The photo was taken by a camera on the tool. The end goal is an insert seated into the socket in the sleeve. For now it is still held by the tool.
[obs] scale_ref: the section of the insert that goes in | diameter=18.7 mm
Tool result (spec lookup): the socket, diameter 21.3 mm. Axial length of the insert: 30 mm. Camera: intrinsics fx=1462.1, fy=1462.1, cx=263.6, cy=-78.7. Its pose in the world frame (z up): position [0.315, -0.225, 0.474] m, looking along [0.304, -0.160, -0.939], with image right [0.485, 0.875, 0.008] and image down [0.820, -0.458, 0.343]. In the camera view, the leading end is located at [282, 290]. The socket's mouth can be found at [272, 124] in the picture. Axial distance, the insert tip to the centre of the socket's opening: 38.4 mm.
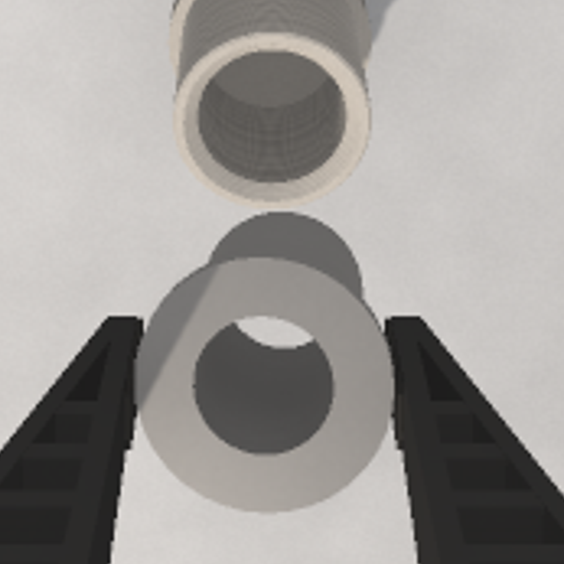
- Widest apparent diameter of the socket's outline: 150 px
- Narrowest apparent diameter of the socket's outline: 133 px
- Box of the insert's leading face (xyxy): [203, 211, 362, 368]
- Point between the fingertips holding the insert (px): [264, 342]
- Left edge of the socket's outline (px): [197, 126]
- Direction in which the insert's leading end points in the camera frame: [0.08, -0.06, 1.00]
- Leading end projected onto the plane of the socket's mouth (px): [277, 133]
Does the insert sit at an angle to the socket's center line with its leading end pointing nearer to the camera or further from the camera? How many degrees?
17° further
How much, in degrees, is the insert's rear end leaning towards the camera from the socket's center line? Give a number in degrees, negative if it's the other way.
+17
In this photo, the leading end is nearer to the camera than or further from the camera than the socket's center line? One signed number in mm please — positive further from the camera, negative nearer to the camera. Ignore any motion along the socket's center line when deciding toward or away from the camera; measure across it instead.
+1.4
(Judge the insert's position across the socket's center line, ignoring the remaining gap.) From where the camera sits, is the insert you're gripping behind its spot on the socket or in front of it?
Behind
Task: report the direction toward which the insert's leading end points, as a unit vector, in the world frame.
[0.29, -0.07, -0.96]
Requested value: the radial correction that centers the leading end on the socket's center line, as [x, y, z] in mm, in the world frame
[-1.6, 0.0, 0.0]
